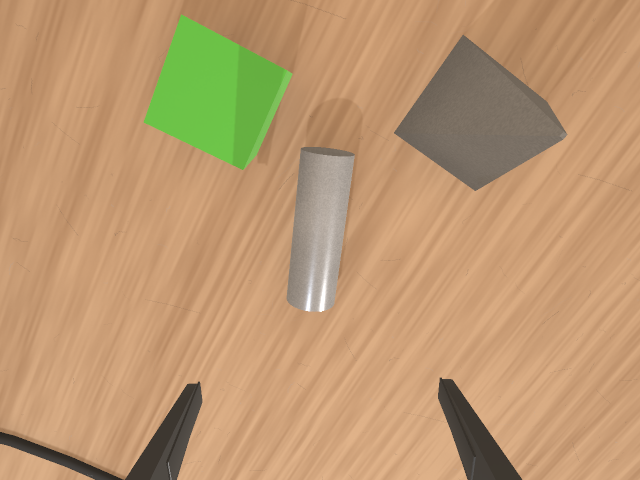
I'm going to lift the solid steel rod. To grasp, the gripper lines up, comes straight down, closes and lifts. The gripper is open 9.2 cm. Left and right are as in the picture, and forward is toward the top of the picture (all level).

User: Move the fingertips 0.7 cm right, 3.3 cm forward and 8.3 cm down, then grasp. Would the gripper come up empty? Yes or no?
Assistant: No

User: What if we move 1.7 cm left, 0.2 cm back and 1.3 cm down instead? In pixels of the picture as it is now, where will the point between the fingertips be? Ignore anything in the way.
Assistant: [279, 372]

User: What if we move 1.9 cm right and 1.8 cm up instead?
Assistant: [374, 423]

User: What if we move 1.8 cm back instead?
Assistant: [320, 426]

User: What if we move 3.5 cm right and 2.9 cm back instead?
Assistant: [404, 446]
